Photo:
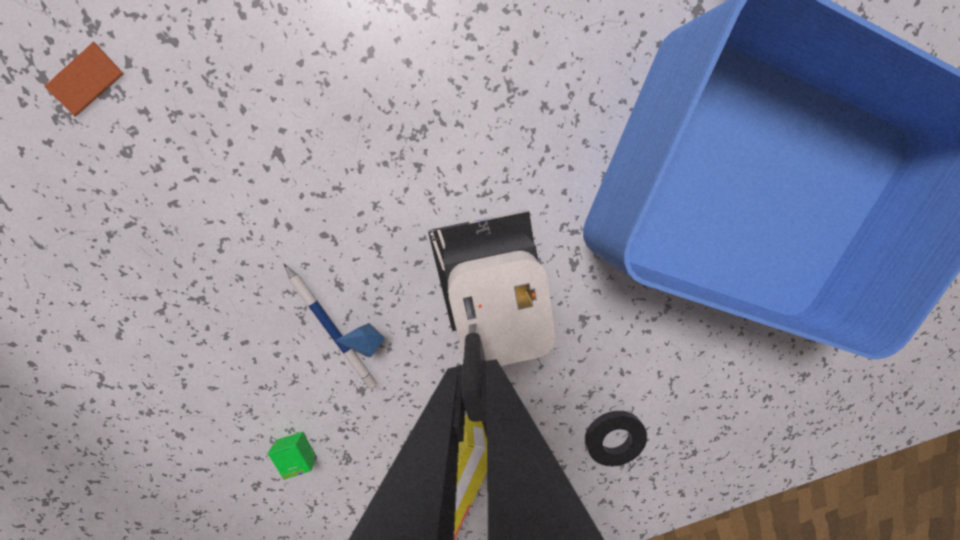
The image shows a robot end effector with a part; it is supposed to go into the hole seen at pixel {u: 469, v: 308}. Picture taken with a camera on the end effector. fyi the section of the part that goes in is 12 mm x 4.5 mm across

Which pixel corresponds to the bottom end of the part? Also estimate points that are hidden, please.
(475, 334)
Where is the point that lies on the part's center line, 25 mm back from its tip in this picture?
(474, 363)
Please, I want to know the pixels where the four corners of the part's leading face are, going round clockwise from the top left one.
(468, 324), (477, 322), (482, 343), (473, 345)
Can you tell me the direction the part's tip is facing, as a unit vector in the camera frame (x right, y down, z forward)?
[0.00, -0.33, 0.94]
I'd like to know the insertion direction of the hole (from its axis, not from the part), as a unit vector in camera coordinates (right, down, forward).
[-0.08, -0.30, 0.95]
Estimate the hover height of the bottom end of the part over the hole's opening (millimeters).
4.0
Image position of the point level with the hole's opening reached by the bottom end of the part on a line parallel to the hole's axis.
(474, 330)
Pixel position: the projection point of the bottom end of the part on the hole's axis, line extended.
(470, 311)
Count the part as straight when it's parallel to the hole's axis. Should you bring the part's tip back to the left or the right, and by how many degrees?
The left, 5°
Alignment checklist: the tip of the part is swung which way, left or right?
right
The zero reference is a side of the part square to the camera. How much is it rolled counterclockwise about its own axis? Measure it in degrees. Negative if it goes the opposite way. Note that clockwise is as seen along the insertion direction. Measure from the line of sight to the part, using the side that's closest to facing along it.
14
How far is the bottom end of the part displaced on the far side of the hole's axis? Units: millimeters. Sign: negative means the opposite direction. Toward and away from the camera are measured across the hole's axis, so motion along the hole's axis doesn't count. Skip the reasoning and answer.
12.6
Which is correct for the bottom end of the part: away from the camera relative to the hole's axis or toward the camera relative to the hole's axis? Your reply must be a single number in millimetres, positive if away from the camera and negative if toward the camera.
12.6
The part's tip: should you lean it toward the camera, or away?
away
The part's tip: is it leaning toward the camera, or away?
toward
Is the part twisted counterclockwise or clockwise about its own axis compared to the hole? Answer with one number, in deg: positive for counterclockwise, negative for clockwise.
1
